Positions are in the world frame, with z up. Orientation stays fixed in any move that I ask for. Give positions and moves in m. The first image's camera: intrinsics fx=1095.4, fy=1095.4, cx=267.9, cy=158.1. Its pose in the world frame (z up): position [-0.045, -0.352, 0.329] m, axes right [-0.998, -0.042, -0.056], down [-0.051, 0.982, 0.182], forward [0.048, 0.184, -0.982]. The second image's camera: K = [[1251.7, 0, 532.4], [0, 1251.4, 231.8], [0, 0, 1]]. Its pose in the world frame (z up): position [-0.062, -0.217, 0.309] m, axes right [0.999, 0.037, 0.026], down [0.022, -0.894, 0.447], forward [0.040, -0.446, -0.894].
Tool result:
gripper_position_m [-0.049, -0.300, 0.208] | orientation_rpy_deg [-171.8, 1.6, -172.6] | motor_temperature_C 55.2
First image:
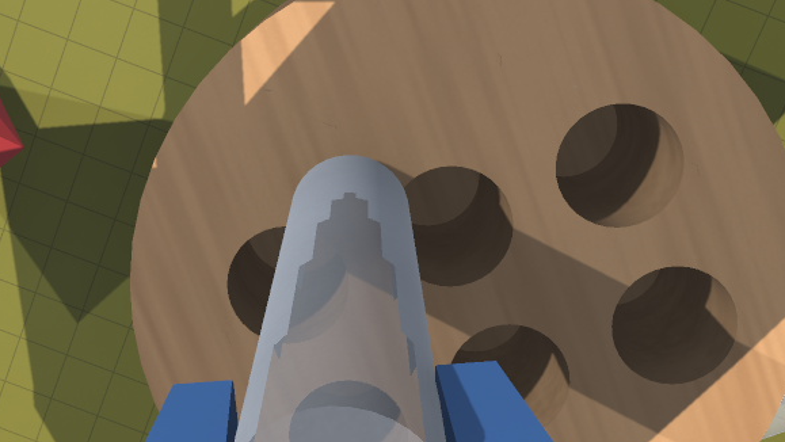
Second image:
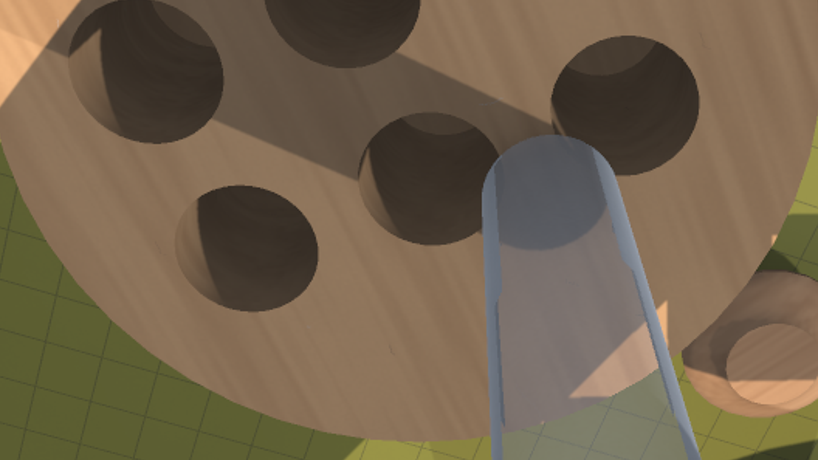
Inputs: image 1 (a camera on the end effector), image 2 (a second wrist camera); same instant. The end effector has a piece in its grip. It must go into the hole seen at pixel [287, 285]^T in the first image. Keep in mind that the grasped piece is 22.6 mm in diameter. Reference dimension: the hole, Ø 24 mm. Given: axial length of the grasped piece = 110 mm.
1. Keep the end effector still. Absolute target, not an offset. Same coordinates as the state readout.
[-0.049, -0.300, 0.208]

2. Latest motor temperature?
55.2 C
